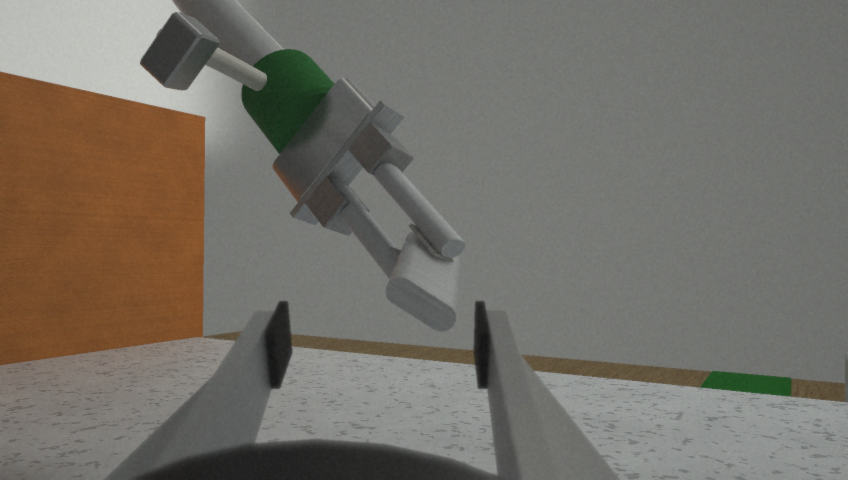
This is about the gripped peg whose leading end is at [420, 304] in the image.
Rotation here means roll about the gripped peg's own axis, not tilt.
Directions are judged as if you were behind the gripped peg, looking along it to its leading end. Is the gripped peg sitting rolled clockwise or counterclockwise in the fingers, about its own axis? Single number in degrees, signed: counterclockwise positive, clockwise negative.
-7

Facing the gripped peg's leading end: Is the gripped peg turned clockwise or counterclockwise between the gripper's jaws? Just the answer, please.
Counterclockwise

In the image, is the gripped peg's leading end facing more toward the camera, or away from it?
Toward

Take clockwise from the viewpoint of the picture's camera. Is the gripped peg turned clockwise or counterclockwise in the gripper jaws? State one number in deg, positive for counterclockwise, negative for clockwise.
7

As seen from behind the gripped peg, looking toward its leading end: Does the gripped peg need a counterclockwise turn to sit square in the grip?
Yes
